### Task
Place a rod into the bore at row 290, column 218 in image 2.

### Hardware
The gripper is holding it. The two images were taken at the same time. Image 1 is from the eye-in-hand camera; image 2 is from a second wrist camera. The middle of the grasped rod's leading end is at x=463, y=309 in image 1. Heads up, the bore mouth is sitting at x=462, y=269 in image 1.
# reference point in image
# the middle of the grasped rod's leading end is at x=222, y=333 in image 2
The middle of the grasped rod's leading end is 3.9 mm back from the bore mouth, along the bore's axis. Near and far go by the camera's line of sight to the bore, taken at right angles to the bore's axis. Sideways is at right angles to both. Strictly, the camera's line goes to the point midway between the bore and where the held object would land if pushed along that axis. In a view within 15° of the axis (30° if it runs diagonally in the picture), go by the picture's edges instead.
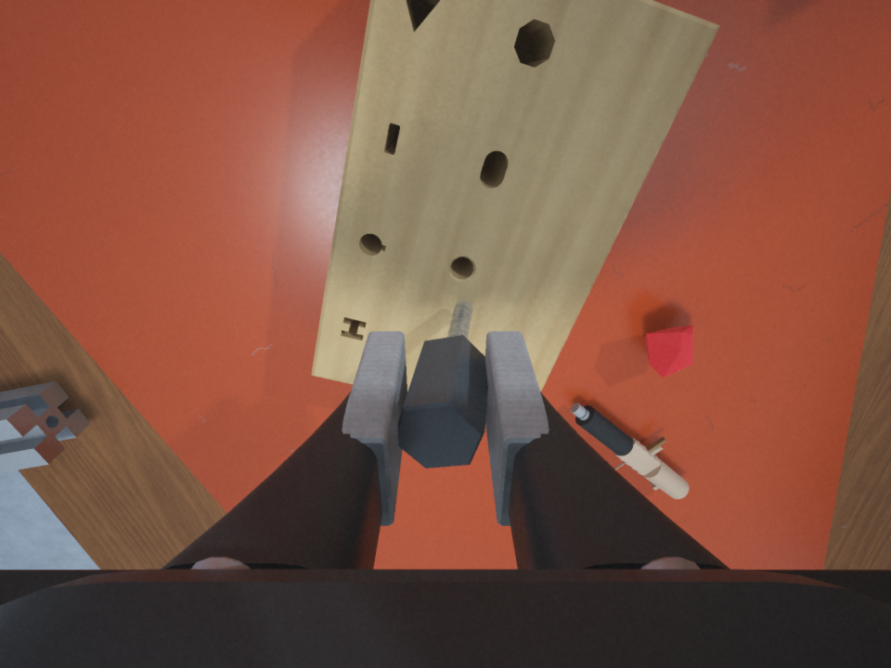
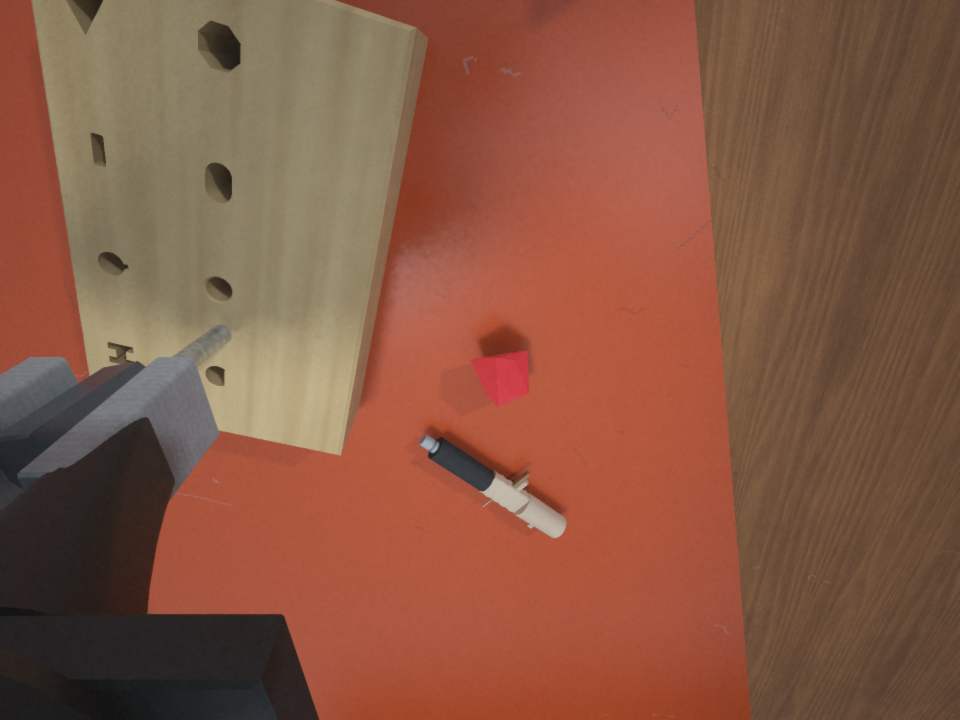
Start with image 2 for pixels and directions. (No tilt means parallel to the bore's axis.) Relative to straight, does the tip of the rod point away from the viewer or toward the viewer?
toward
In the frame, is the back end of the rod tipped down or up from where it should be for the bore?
up
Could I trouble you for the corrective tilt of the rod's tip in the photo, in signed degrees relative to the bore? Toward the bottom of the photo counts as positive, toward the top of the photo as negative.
-4°
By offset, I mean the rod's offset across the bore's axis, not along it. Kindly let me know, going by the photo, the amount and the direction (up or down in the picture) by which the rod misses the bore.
Down, 7.5 mm
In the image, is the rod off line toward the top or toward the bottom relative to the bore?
Toward the bottom
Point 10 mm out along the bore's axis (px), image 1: x=463, y=285
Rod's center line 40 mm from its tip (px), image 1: x=441, y=415
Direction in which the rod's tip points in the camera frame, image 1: [0.13, -0.50, 0.86]
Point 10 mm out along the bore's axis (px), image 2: x=195, y=307
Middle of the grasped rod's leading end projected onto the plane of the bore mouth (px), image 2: x=230, y=326
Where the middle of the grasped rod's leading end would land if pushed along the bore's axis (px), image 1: x=462, y=302
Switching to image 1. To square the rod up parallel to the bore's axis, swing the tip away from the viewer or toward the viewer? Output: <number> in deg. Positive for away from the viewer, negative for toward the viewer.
-1
